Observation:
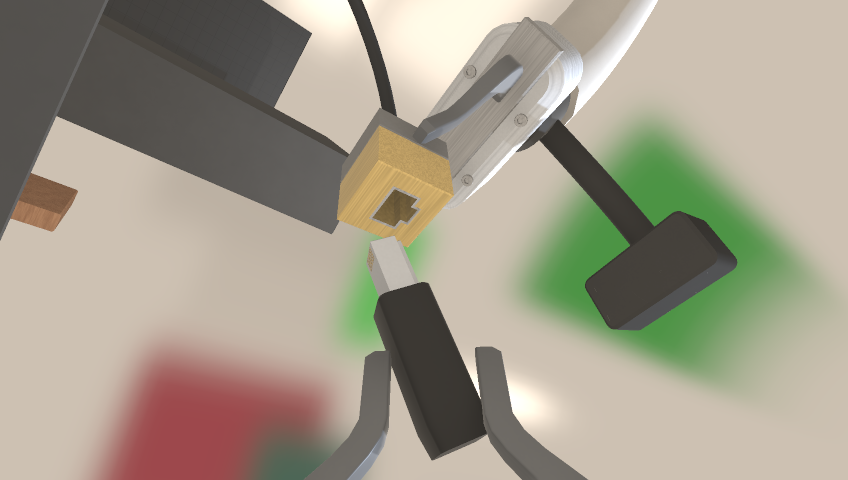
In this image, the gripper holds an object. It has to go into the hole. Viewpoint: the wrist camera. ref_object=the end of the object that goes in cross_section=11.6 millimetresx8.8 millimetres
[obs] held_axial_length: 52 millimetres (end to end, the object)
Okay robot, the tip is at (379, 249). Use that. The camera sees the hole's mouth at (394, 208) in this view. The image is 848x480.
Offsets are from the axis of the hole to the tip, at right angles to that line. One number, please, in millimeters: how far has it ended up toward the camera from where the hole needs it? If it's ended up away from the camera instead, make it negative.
-3.5 mm
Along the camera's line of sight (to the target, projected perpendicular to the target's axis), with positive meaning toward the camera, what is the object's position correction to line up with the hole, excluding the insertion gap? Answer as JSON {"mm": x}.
{"mm": 3.5}
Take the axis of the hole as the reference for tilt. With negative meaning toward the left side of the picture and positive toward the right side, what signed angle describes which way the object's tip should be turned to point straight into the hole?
+20.1°
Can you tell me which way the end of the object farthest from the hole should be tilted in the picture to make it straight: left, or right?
Left
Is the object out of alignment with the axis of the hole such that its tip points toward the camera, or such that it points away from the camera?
Toward
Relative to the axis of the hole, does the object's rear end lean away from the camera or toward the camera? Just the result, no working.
Away
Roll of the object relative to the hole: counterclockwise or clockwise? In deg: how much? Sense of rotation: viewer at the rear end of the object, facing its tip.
Counterclockwise, 24.8 deg
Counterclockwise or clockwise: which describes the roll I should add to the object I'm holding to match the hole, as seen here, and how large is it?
Clockwise, 24.8°.
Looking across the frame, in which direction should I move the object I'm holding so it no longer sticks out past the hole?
To the right.
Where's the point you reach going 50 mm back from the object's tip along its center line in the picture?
(456, 437)
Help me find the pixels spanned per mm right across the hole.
3.6
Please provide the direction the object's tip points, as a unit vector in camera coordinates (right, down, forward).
[-0.38, -0.82, 0.43]
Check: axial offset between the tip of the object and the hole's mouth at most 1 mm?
No
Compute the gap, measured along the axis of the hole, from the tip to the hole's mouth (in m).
0.0121 m
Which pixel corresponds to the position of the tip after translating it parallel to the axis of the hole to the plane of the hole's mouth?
(380, 217)
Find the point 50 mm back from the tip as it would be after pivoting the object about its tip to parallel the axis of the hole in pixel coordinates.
(376, 440)
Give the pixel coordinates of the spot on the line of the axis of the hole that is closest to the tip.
(394, 240)
